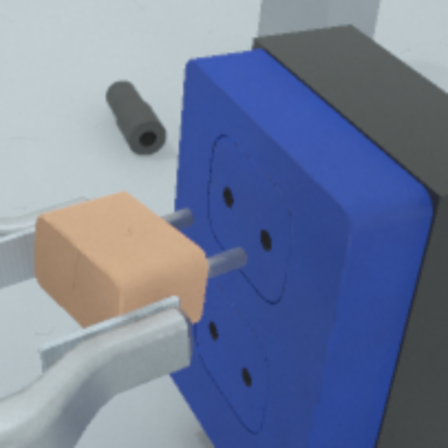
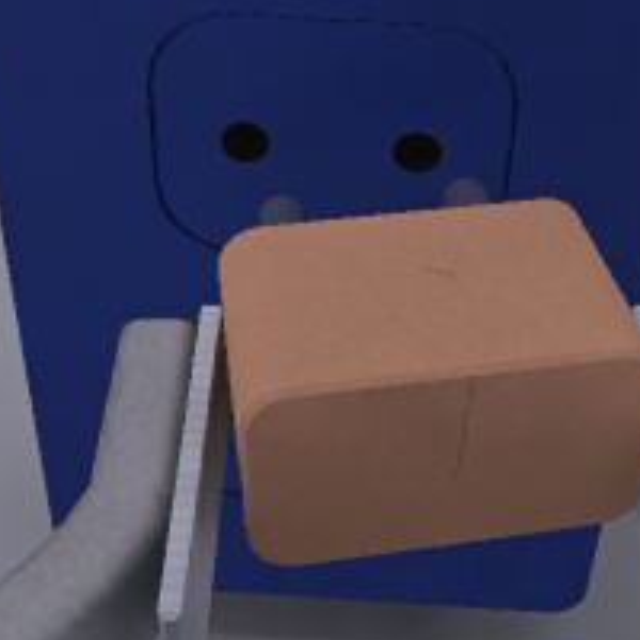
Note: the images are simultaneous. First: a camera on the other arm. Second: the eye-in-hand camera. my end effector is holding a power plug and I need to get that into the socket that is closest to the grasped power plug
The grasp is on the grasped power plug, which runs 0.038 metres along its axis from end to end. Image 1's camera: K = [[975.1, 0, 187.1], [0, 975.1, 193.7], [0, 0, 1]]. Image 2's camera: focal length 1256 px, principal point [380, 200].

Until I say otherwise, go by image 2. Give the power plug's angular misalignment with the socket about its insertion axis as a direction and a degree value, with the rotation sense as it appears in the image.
anticlockwise 2 deg
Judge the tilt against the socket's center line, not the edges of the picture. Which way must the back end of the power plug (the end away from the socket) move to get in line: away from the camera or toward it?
Away from the camera
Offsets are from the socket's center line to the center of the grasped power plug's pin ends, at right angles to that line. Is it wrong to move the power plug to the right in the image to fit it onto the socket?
Yes
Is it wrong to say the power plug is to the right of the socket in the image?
No
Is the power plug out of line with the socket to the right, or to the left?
right
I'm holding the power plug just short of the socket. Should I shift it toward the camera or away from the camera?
I should shift it away from the camera.
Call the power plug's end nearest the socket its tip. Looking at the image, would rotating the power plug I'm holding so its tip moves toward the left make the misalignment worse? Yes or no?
Yes
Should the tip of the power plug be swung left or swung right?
It should be swung right.
